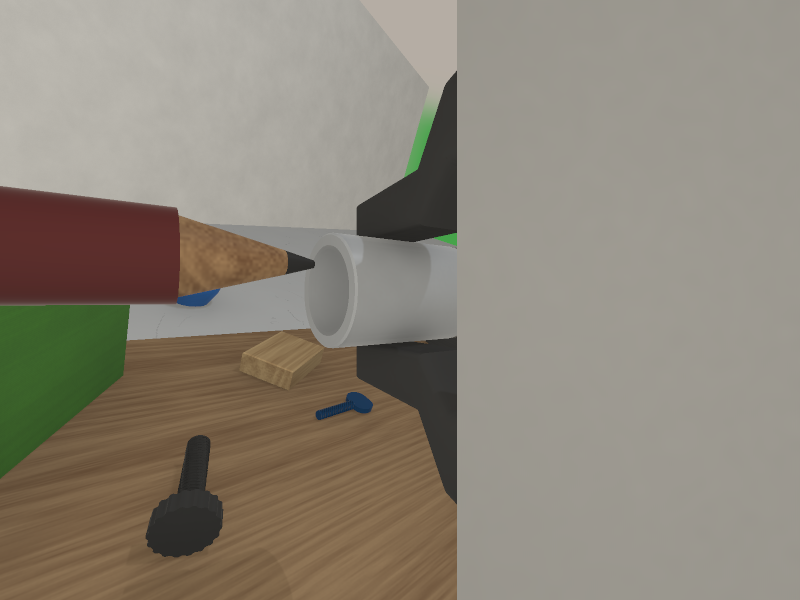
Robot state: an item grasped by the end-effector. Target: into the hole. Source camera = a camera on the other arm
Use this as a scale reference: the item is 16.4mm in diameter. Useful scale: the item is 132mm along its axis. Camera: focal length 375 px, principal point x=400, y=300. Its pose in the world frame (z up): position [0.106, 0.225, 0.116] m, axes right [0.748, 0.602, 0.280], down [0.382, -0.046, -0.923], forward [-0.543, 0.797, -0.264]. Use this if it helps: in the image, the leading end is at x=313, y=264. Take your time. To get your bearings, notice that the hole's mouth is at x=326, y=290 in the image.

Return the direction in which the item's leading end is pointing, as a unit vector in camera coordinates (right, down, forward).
[0.82, 0.00, 0.57]
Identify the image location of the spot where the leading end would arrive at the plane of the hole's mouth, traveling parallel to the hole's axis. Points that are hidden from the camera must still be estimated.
x=322, y=264
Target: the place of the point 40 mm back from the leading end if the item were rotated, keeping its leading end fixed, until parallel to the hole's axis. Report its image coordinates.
x=53, y=248
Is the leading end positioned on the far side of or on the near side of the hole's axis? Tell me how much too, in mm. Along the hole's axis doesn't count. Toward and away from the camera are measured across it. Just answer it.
far side, 2.2 mm
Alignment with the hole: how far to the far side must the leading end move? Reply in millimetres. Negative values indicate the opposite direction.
-2.2
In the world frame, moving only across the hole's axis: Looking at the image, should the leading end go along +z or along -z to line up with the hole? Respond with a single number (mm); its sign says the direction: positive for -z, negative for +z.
4.4
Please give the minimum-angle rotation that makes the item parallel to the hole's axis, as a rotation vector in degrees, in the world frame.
[-1, 0, 2]
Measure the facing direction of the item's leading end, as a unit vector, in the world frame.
[0.30, 0.95, 0.08]
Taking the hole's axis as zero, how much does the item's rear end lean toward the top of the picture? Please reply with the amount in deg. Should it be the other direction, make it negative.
0
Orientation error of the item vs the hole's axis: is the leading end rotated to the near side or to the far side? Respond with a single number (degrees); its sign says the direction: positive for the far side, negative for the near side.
-2
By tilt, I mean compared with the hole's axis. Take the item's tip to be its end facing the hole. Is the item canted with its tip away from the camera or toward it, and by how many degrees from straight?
Tip toward the camera, 2°
